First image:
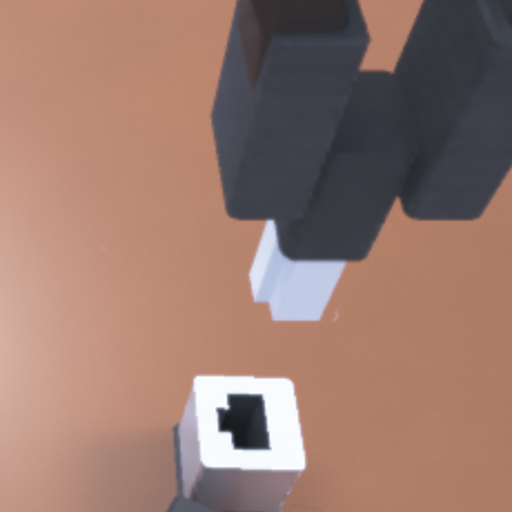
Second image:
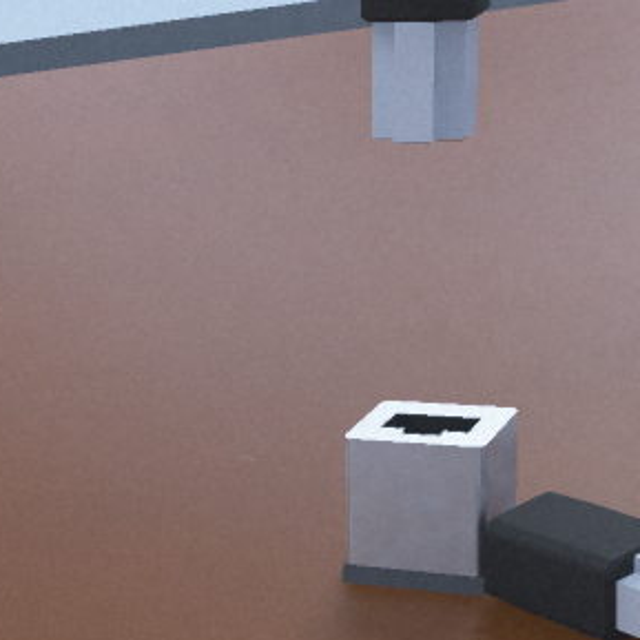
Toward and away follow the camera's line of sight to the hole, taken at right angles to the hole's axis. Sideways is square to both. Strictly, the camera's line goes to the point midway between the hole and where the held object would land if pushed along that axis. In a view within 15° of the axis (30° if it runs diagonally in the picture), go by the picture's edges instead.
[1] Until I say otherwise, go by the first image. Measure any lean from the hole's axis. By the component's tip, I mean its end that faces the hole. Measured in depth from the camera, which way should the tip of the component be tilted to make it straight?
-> Toward the camera
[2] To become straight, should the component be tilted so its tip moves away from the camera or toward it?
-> It should be tilted so its tip moves toward the camera.
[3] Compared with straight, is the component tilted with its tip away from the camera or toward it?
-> It's tilted with its tip away from the camera.
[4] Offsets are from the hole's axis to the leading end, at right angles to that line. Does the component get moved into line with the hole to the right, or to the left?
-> right
